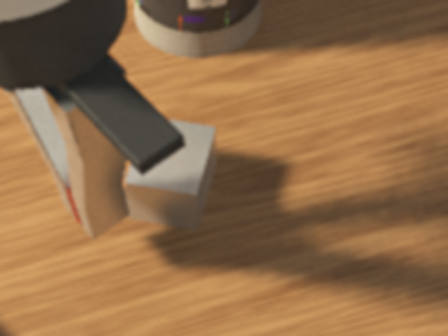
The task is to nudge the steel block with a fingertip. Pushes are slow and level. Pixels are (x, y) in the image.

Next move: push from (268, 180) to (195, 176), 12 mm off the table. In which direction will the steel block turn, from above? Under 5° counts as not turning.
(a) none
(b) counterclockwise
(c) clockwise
a
